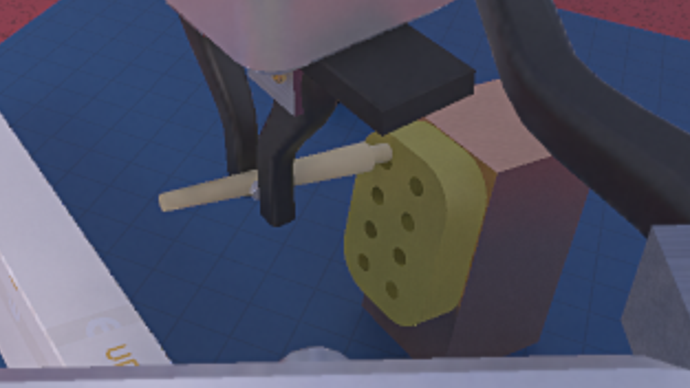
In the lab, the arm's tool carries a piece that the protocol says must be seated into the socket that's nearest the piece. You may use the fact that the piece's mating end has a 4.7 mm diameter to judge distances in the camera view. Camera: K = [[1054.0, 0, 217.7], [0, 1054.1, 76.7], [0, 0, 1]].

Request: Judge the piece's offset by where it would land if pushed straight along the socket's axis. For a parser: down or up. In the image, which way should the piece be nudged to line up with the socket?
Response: down
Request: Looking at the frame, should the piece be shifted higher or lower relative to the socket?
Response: Lower
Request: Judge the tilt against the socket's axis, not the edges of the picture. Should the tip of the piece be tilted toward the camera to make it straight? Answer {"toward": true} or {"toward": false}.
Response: {"toward": false}
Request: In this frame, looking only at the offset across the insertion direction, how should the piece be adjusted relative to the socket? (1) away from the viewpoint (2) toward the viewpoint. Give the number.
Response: 1
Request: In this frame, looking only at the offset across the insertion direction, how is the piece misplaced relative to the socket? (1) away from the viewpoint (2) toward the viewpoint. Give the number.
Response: 2
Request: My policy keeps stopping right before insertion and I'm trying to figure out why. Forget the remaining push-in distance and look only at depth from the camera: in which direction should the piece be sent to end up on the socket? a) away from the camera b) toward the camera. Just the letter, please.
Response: a
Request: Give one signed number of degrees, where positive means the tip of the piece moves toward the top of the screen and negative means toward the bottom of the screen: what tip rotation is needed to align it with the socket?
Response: 2
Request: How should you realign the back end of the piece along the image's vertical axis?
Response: Tilt it down
